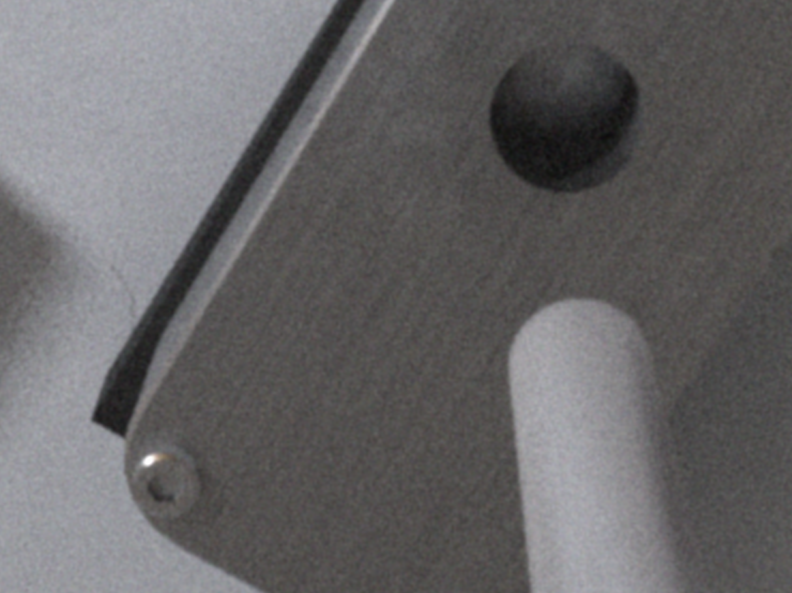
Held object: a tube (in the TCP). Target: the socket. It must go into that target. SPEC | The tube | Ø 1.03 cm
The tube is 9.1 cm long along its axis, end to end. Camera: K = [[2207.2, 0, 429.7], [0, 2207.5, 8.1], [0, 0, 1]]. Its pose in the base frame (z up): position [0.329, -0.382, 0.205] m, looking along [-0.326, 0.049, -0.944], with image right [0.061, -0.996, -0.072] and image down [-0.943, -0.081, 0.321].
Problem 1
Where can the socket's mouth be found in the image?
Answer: (566, 118)
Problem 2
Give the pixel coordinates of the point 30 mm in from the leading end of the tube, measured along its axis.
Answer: (615, 566)
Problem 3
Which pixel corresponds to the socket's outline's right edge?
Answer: (643, 102)
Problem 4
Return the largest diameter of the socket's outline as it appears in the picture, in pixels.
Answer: 156 px
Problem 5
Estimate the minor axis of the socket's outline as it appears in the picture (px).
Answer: 149 px
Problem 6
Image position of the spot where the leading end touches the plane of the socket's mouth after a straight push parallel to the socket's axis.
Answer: (555, 232)
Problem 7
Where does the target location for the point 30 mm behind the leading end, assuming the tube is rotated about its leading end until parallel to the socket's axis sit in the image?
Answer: (612, 546)
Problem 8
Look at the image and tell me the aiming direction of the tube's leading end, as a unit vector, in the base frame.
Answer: [-0.08, 0.07, -0.99]
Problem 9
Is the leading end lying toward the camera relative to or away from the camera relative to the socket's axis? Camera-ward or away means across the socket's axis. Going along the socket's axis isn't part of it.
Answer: away
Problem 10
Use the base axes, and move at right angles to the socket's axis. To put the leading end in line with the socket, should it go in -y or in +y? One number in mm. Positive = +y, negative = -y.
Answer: -0.2
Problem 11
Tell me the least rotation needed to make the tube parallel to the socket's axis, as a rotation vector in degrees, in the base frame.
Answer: [-1, 2, 0]
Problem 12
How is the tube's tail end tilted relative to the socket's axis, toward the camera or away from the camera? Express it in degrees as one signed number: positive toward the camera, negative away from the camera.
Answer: -2.5
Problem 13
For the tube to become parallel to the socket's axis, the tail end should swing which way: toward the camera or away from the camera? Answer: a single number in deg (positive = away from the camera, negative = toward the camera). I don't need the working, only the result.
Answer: -2.5
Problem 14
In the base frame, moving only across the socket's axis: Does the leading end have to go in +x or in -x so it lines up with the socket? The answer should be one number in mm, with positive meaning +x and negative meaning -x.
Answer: 10.3
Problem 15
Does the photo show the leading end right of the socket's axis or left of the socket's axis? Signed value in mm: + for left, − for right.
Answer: 3.0
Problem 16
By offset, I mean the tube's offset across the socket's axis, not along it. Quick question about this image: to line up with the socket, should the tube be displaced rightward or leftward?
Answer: It should be displaced rightward.
